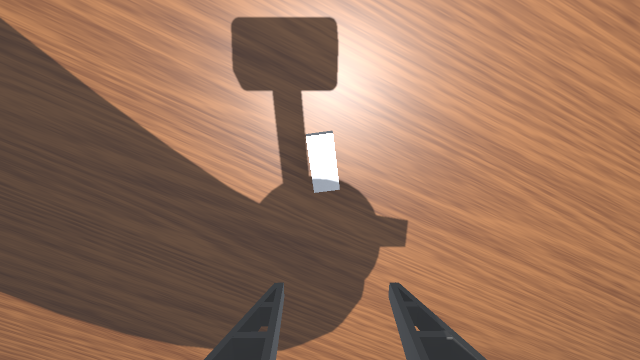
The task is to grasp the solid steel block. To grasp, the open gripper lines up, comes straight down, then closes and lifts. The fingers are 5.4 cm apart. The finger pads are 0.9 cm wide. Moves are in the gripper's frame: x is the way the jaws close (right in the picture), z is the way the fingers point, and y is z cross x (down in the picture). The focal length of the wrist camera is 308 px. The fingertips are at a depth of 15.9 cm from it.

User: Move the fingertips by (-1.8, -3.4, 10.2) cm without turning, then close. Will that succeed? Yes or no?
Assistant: No
